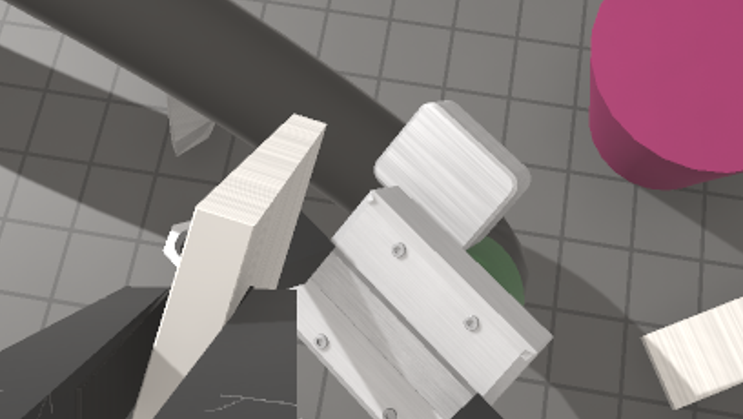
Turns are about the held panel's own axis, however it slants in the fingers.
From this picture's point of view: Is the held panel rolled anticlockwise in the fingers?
no

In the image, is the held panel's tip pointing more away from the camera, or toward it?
away

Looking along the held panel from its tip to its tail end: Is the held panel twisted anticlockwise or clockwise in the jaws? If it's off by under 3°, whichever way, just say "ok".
anticlockwise

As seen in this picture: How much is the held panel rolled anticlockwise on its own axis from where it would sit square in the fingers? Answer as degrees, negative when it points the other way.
-16.7
